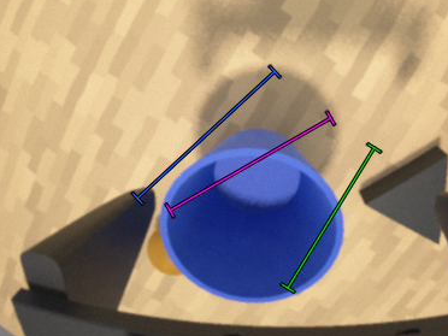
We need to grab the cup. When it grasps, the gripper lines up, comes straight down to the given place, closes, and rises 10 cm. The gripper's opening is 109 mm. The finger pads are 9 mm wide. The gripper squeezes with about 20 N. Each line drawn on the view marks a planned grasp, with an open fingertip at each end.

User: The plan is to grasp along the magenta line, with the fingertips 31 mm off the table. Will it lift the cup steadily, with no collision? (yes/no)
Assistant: yes
